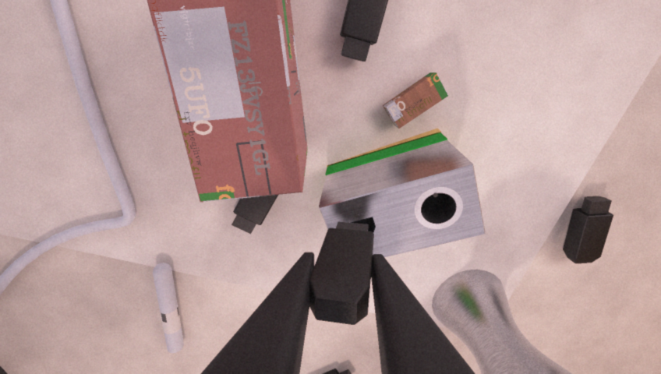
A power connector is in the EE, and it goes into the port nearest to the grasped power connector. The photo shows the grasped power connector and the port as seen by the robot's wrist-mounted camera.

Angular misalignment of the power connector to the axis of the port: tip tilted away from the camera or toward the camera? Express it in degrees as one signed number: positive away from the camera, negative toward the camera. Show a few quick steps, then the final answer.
Tip at (352, 231)
30 mm back along its center line: (343, 273)
If it were straight, that would be at (352, 274)
The difference has a component of 1.5 px toward the camera
At about 2.26 px/mm, that's 1.5 / 2.26 = 0.7 mm
Its rear end leans asin(0.7 / 30) = 1° that way, so its tip points away from the camera
Final answer: 1

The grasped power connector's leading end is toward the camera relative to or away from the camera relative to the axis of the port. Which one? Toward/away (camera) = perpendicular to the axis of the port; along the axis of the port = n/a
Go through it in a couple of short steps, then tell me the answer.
Tip at (352, 231), port at (360, 228)
Gap along the axis ≈ 8.0 mm
Pushed straight in, it lands at (352, 222)
Its miss has a component of 6.3 px toward the camera
Scale that way ≈ 1.84 px/mm
Offset = 6.3 / 1.84 = 3.4 mm
Final answer: toward

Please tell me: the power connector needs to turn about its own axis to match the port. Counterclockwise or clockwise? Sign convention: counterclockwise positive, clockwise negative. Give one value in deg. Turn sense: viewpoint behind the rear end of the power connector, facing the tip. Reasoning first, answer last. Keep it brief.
Across its tip, its midline runs from (337, 229) to (367, 232)
Matched to the port, that would run from (338, 234) to (367, 228)
So it's rolled about 19° clockwise
Final answer: 19

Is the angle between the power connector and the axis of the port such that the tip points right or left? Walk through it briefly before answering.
Tip at (352, 231)
30 mm back along its center line: (343, 273)
If it were straight, that would be at (352, 274)
The difference has a component of 8.4 px left
At about 2.79 px/mm, that's 8.4 / 2.79 = 3.0 mm
Its rear end leans asin(3.0 / 30) = 6° that way, so its tip points right
Final answer: right
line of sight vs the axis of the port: 31°
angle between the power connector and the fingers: 7°
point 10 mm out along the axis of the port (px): (361, 240)
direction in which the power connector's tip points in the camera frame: [0.16, -0.37, 0.91]
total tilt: 6°
